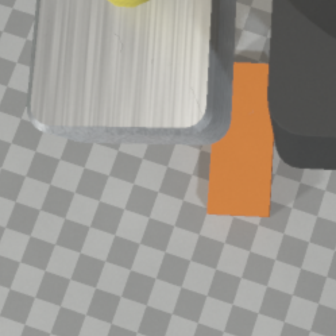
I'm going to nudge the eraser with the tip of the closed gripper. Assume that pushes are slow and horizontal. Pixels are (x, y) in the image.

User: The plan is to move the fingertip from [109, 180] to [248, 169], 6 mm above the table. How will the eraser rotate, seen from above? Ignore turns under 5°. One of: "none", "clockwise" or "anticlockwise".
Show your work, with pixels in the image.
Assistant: In the image, it goes mostly right.
The center of mass is at [243, 139].
The push's line passes below the center of mass.
Pushing right, below the center of mass, turns it counterclockwise.
Answer: anticlockwise
